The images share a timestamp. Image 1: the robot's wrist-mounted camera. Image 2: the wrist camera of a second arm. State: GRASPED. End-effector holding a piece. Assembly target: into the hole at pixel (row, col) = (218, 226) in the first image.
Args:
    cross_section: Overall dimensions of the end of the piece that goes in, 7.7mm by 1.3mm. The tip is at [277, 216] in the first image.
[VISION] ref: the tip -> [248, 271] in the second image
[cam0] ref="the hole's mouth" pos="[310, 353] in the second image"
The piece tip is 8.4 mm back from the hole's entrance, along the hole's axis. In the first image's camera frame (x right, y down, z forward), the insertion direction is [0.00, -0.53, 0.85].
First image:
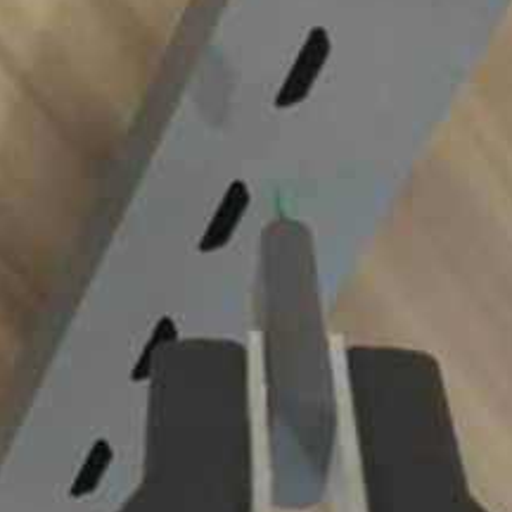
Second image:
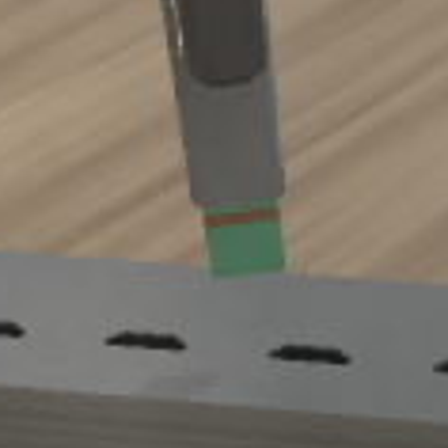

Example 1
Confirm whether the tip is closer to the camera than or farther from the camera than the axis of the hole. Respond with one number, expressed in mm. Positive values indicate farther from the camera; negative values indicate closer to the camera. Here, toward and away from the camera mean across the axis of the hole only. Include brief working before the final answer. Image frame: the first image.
The first image: tip at [277, 216], hole at [226, 218]
The second image: tip at [248, 271], hole at [310, 353]
Let g be the gap along the axis, d the offset away from the first image's camera, and s the offset to the right in the first image
s ≈ 4.9 mm
In the first image it looks 0.5 mm out along the axis: 0.52 g + 0.85 d - 0.03 s = 0.5
In the second image it looks 8.5 mm out along the axis: 0.82 g + 0.23 d + 0.53 s = 8.5
Solving: g = 8.4 mm, d = -4.4 mm
Answer: -4.4

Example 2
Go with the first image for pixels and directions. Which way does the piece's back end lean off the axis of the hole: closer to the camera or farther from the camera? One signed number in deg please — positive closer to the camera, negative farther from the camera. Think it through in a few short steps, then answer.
Tip at [277, 216]
30 mm back along its center line: [292, 398]
If it were straight, that would be at [322, 415]
The difference has a component of 21.1 px closer to the camera
At about 10.18 px/mm, that's 21.1 / 10.18 = 2.1 mm
Its back end leans asin(2.1 / 30) = 4° that way, so its tip points farther from the camera
Answer: +4

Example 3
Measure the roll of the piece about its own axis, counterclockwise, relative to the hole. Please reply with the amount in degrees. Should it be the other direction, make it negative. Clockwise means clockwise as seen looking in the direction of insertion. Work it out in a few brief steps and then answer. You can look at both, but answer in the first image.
Across its tip, its midline runs from [270, 215] to [285, 216]
Matched to the hole, that would run from [271, 213] to [284, 218]
So it's rolled about 18° counterclockwise
Answer: +18

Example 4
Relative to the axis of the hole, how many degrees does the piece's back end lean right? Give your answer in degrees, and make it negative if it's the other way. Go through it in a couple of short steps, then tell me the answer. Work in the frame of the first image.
Tip at [277, 216]
30 mm back along its center line: [292, 398]
If it were straight, that would be at [322, 415]
The difference has a component of 25.5 px left
At about 13.03 px/mm, that's 25.5 / 13.03 = 2.0 mm
Its back end leans asin(2.0 / 30) = 4° that way, so its tip points right
Answer: -4
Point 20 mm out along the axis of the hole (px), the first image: [245, 333]
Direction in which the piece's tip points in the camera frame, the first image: [0.08, -0.48, 0.87]
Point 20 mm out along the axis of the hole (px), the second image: [301, 180]
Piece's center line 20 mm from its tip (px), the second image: [225, 95]
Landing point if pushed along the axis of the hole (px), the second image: [253, 340]
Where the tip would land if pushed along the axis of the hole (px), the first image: [268, 172]
